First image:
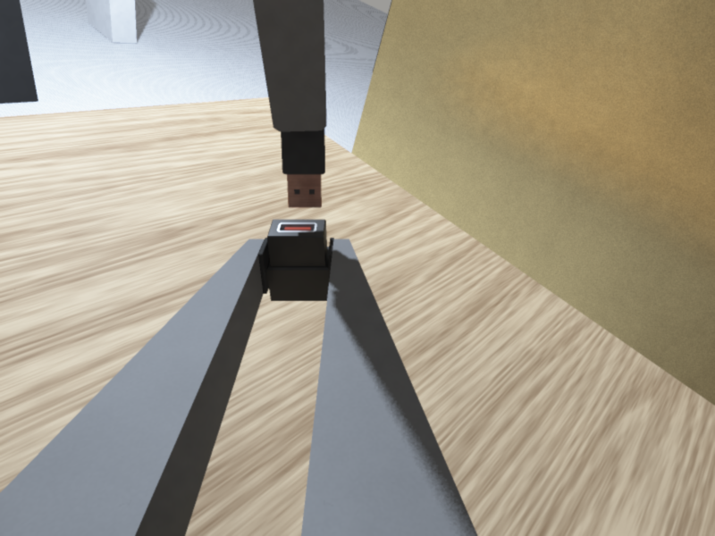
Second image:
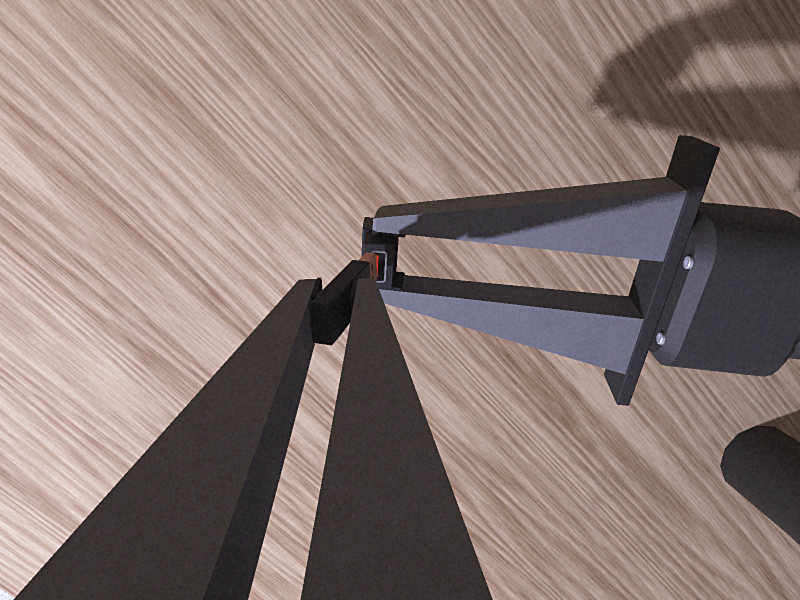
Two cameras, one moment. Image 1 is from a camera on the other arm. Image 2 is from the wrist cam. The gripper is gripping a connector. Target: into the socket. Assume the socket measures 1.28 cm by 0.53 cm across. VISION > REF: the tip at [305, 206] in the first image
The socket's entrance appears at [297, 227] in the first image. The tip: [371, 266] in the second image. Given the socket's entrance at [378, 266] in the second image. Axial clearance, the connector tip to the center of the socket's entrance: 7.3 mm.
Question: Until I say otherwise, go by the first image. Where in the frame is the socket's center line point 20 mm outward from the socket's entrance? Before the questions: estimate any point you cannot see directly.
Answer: [292, 176]

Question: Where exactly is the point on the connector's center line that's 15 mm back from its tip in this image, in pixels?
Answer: [304, 164]

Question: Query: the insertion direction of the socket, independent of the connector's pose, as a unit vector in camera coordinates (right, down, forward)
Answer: [0.00, 0.82, 0.58]

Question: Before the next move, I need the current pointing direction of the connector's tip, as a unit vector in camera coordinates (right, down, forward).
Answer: [-0.01, 0.94, 0.33]

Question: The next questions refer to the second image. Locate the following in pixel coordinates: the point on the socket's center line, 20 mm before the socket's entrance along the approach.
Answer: [376, 288]

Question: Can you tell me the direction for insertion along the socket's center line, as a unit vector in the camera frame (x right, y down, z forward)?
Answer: [0.00, -0.47, 0.88]

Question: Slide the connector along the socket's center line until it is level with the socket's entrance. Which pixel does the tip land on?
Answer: [372, 259]

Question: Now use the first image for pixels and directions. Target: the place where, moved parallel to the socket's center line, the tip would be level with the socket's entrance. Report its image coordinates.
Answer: [306, 223]

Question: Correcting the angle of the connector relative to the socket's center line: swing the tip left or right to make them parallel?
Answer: right

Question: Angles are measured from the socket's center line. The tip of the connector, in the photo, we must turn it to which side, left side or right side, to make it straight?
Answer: right

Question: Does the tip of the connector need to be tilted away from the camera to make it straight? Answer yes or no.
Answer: yes

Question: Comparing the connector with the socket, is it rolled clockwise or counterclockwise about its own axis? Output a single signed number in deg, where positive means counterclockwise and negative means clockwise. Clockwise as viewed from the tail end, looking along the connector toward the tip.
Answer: 4

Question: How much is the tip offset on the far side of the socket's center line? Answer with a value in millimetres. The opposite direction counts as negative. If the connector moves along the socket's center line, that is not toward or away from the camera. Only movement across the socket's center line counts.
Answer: 2.1

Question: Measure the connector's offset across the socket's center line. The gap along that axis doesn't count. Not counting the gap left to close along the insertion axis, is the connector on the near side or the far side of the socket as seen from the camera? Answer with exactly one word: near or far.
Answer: far
